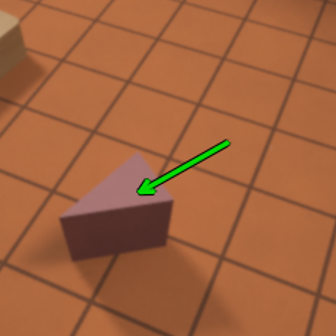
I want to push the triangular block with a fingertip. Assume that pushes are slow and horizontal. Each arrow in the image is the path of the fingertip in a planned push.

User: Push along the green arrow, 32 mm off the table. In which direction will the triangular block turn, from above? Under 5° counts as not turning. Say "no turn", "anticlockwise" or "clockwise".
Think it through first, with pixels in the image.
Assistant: The push goes from (227, 142) to (140, 191).
In the image, it goes mostly left.
The center of mass is at (125, 214). Projected to the push's height, it's at (124, 200).
The push's line passes through the center of mass.
Pushing left, through the center of mass, slides it with almost no turn.
Answer: no turn
